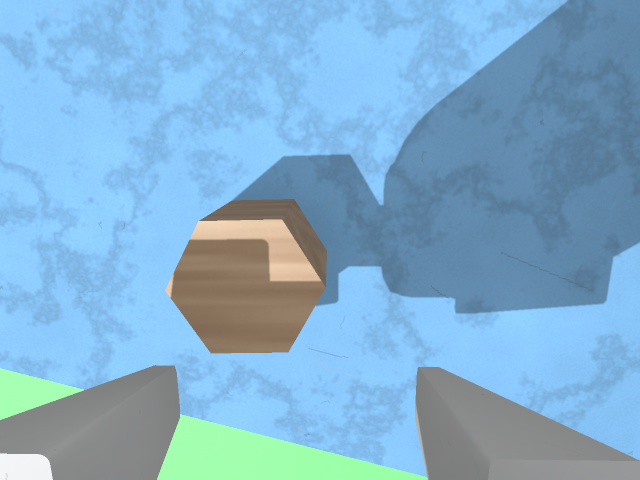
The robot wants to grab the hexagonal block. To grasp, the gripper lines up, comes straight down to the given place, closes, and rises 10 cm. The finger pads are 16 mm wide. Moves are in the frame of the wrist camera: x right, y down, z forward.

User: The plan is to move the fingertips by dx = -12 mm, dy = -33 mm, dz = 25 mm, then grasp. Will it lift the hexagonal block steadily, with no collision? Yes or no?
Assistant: Yes

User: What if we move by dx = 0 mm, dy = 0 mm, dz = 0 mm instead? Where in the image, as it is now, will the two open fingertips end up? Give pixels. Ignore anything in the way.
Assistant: [177, 391] and [415, 392]

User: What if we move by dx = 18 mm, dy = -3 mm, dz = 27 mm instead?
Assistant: [254, 354] and [449, 355]

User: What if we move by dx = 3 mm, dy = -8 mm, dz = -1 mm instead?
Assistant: [187, 366] and [427, 367]

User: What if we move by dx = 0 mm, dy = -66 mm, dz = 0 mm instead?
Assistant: [180, 162] and [417, 161]
